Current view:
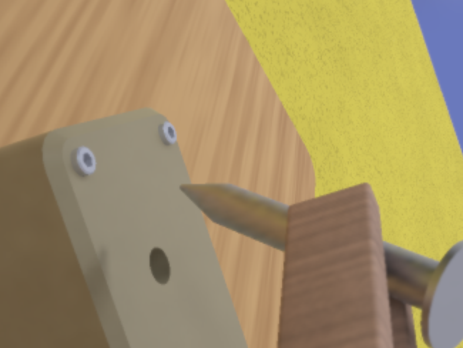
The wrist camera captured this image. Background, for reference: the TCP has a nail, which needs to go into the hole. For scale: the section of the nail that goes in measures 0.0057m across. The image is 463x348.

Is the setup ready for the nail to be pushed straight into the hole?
Not yet. Tilt the nail's back end 27° toward the top of the picture and 26° to the far side, pivoting on its tip. Move the nail 10.4 mm toward the bottom of the picture and 10.2 mm to the far side. Then push it straight in.
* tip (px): (181, 187)
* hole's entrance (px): (159, 265)
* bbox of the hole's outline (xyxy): [149, 247, 170, 284]
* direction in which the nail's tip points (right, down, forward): [-0.80, -0.23, 0.55]
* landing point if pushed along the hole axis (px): (107, 209)
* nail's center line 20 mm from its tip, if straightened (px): (311, 148)
